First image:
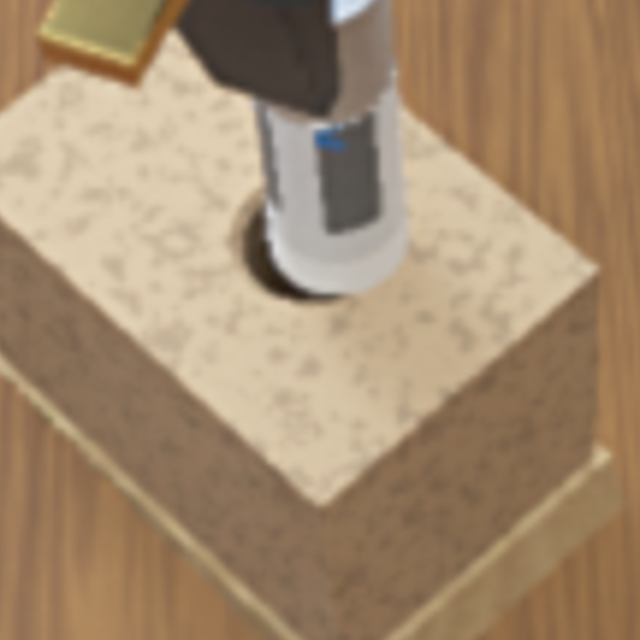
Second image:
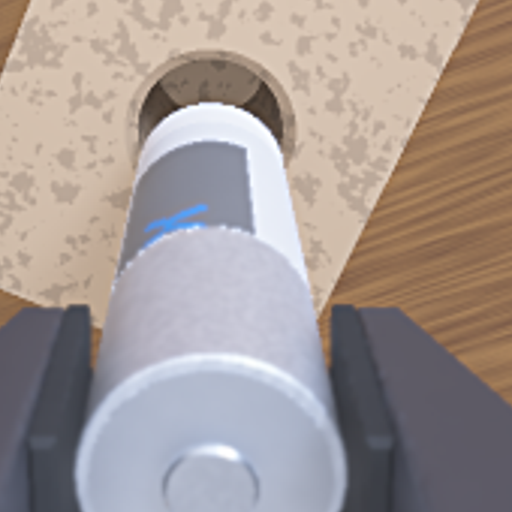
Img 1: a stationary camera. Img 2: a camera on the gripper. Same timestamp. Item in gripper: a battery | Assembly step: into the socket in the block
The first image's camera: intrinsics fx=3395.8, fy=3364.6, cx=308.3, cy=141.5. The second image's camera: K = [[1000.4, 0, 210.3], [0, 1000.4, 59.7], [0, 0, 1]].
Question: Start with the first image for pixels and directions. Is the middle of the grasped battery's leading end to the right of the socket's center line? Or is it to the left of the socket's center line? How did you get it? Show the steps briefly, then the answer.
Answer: Tip at [340, 238], socket at [310, 237]
Gap along the axis ≈ 2.7 mm
Pushed straight in, it lands at [341, 247]
Its miss has a component of 29.5 px to the right
Scale that way ≈ 6.51 px/mm
Offset = 29.5 / 6.51 = 4.5 mm
=> Right
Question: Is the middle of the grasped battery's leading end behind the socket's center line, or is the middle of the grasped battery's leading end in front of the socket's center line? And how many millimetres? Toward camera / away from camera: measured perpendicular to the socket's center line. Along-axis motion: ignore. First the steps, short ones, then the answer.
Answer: The first image: tip at [340, 238], socket at [310, 237]
The second image: tip at [210, 172], socket at [210, 133]
Let g be the gap along the axis, d the offset away from the first image's camera, and s the offset to the right in the first image
s ≈ 4.5 mm
In the first image it looks -0.6 mm out along the axis: 0.54 g + 0.84 d - 0.01 s = -0.6
In the second image it looks 5.7 mm out along the axis: 0.3 g - 0.46 d + 0.84 s = 5.7
Solving: g = 2.7 mm, d = -2.4 mm
=> In front, 2.4 mm
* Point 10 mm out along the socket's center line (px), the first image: [306, 202]
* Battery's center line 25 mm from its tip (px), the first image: [330, 146]
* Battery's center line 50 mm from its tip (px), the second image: [210, 348]
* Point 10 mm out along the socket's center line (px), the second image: [210, 155]
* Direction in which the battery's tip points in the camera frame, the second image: [0.00, -0.23, 0.97]
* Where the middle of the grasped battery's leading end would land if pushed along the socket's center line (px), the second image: [210, 166]
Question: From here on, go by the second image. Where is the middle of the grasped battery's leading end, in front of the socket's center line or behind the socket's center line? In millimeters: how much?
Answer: Behind, 5.1 mm
